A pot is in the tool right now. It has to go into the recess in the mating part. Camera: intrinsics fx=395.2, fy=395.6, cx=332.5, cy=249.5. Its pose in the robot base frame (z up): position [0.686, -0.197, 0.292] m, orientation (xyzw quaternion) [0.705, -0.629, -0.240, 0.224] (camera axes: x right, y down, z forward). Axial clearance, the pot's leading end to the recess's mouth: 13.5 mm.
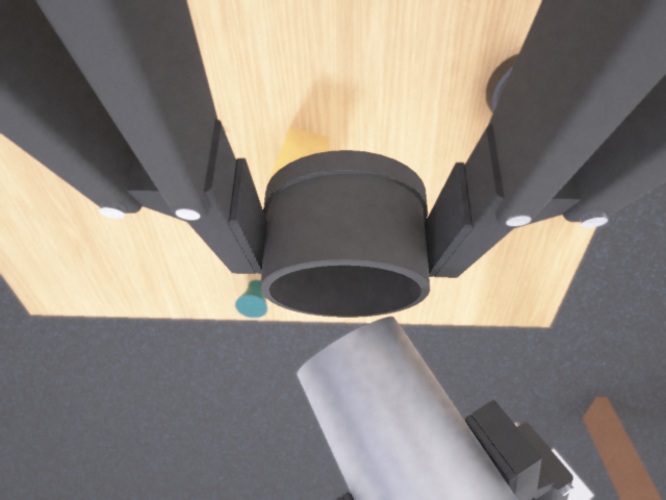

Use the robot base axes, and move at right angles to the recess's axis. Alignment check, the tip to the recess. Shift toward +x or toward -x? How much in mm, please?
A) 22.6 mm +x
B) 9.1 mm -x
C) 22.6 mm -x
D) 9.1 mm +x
D
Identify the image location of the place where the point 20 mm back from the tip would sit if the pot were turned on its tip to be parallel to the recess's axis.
[347, 415]
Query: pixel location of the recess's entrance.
[344, 294]
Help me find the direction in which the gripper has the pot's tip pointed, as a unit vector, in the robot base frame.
[0.33, 0.56, -0.76]
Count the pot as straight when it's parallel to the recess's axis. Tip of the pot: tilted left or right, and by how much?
Left by 30°
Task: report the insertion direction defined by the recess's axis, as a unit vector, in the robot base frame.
[0.44, 0.07, -0.90]
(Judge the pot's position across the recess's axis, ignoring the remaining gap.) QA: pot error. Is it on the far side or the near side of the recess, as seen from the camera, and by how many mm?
Far side, 10.3 mm
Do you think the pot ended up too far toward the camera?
No
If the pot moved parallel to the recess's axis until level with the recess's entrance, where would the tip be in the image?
[347, 305]
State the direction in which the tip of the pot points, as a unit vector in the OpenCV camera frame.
[-0.48, -0.79, 0.38]
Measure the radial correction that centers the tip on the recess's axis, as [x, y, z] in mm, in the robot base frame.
[9.1, 1.7, 4.6]
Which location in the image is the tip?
[347, 346]
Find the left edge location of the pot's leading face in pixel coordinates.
[297, 375]
